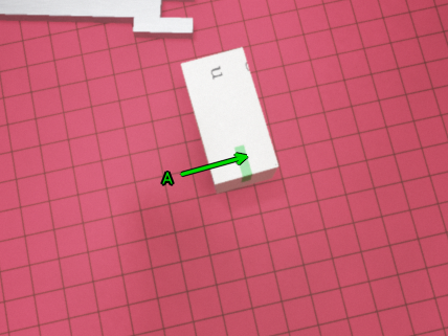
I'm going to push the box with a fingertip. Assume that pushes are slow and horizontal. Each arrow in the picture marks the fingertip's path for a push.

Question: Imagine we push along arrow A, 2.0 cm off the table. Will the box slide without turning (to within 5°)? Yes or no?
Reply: No
